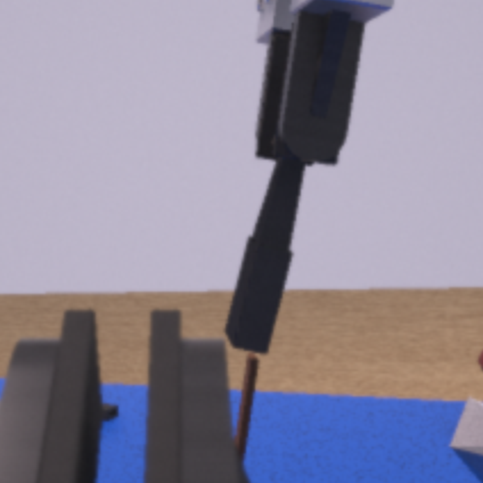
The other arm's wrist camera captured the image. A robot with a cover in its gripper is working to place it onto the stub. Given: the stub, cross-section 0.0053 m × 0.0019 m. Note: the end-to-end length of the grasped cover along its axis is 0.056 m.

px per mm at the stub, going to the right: 4.4
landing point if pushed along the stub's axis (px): (239, 377)
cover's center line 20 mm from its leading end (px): (269, 246)

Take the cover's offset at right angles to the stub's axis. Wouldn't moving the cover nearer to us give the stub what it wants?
No

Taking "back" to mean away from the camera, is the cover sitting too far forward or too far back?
too far forward

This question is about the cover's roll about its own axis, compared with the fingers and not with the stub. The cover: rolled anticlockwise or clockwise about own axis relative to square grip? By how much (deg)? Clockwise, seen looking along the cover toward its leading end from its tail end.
0°
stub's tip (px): (253, 355)

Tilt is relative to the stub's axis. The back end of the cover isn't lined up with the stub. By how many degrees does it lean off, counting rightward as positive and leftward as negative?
+6°

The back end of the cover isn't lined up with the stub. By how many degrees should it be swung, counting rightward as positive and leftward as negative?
-6°
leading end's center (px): (245, 343)
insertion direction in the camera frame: [-0.15, 0.99, -0.03]
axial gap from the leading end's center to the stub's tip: 6.8 mm
